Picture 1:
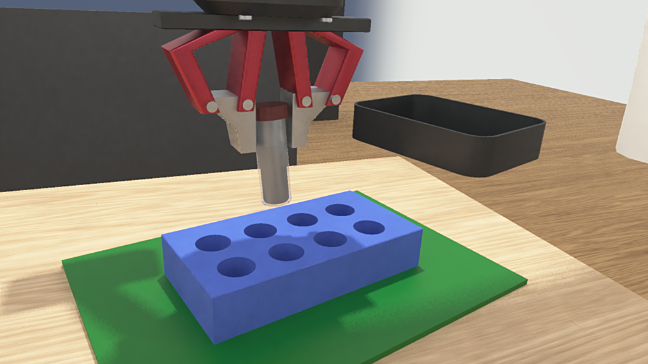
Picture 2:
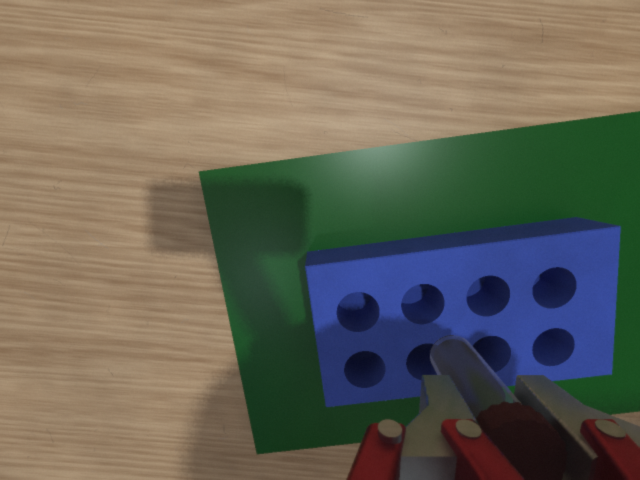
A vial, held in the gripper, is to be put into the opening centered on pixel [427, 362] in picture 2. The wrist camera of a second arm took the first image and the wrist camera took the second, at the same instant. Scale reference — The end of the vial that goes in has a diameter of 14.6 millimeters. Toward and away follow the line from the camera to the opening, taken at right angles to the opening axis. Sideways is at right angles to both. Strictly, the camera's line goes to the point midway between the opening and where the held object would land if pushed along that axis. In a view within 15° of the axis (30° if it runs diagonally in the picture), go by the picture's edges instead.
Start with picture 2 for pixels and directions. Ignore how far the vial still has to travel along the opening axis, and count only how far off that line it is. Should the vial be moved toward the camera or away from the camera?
away from the camera
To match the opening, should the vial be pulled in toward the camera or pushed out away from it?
Pushed out
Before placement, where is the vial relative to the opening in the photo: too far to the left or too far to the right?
It's too far to the right.
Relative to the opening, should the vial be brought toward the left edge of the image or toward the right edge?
It should be brought toward the left edge.
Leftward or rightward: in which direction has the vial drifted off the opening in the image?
Rightward
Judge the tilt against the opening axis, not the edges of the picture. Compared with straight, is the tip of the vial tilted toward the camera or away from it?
The tip is tilted 6° away from the camera.
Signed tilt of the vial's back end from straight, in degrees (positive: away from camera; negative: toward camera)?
-6°
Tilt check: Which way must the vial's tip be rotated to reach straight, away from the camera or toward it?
The tip must be rotated 6° toward the camera.
